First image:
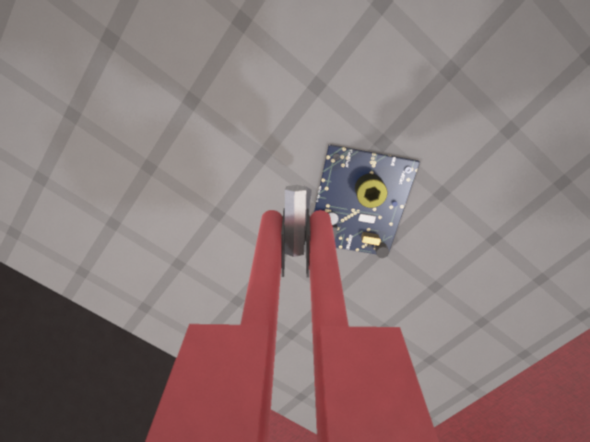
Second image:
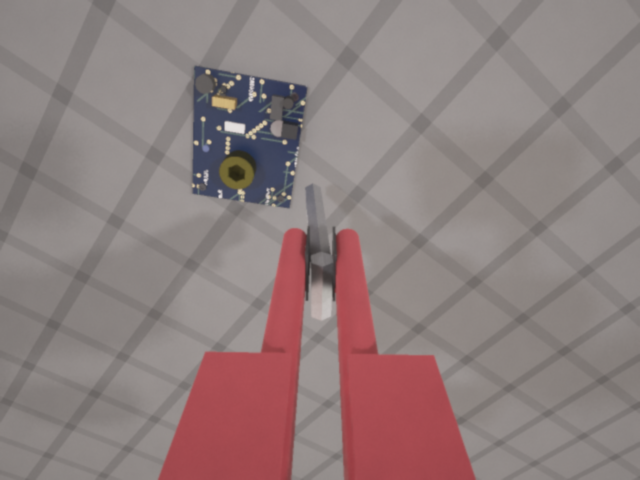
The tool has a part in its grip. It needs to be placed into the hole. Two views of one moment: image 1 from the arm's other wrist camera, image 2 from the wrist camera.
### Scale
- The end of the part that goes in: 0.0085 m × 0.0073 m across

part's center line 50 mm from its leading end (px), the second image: (319, 252)
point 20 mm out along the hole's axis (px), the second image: (228, 189)

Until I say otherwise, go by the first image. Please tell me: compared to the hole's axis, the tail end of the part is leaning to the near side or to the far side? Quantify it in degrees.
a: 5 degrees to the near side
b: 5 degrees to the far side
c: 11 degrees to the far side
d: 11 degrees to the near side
a

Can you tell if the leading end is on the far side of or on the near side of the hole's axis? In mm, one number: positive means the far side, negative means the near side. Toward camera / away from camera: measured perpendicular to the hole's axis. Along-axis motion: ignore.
-13.5

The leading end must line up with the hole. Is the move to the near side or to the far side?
far side
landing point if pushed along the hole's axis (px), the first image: (304, 185)
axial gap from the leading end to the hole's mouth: 10.8 mm
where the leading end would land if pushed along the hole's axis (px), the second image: (312, 182)
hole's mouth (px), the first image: (372, 194)
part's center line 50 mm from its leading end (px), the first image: (297, 231)

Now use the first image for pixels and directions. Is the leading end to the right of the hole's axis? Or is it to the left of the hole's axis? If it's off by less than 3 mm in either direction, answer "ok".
left

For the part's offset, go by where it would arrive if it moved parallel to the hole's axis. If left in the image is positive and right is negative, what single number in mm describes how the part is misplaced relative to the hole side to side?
+35.3 mm

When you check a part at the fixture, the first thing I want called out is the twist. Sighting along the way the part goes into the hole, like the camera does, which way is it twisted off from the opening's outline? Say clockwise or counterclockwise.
counterclockwise

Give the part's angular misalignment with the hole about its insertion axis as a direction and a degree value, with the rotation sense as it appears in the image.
anticlockwise 9 deg
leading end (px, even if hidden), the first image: (304, 192)
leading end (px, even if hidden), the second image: (312, 190)
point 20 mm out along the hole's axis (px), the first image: (378, 209)
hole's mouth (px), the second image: (236, 173)

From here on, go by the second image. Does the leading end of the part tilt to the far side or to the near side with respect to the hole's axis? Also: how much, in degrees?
near side, 3 degrees

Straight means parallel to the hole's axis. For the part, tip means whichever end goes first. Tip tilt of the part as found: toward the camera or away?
As found, the tip is tilted 3° toward the camera.
